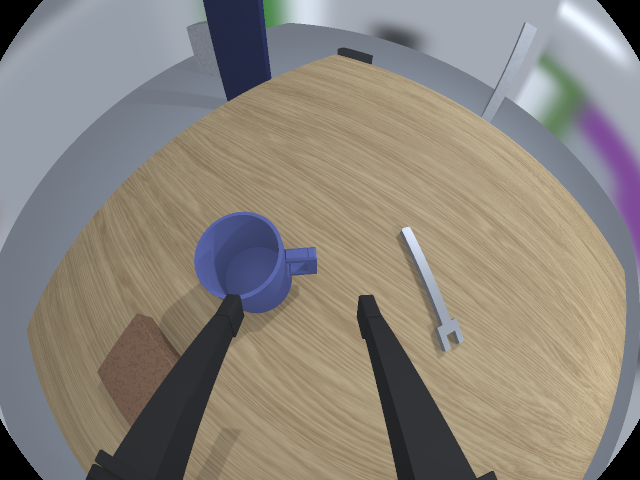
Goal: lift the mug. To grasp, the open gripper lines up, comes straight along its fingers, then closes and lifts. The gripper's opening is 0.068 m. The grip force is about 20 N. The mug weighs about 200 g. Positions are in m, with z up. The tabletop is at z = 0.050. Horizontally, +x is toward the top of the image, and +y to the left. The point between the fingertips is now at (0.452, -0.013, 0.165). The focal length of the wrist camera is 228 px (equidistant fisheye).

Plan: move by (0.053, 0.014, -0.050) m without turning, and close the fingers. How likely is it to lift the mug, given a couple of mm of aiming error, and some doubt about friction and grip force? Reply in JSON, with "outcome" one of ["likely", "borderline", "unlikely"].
{"outcome": "likely"}

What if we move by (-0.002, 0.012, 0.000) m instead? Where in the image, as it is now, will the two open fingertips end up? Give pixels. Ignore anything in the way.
(224, 307) and (336, 309)

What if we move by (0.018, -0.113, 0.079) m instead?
(502, 210) and (574, 219)

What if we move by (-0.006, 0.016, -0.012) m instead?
(224, 316) and (329, 320)

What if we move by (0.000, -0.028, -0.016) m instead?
(291, 312) and (394, 308)

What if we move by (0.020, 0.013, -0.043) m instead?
(246, 289) and (331, 290)

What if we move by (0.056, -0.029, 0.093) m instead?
(273, 94) and (451, 108)

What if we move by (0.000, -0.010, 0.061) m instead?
(217, 277) and (415, 275)

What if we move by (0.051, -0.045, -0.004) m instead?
(318, 233) and (413, 233)
